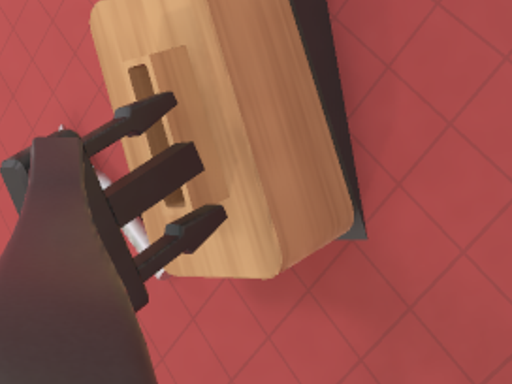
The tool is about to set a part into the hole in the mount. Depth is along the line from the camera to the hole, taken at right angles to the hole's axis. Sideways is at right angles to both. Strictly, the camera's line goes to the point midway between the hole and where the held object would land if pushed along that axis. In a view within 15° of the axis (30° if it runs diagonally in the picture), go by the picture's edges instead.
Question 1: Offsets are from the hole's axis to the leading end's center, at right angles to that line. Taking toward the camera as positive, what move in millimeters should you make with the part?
-11 mm
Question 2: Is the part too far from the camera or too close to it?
Too close to the camera, by 11 mm.
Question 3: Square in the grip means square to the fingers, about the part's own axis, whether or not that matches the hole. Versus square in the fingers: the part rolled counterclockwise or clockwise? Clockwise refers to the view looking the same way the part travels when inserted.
Counterclockwise
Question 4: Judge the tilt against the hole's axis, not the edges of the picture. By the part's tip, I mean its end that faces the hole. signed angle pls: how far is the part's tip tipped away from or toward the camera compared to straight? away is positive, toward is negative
-8°
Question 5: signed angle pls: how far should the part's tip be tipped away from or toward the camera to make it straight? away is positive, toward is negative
+8°
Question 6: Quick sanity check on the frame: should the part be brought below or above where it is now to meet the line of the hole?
Above
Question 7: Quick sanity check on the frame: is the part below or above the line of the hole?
Below
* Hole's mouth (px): [156, 135]
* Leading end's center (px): [191, 155]
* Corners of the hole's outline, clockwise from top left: [127, 68], [145, 63], [186, 207], [166, 208]
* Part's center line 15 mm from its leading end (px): [142, 188]
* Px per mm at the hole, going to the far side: 3.0
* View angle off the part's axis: 53°
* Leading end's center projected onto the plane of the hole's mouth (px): [200, 151]
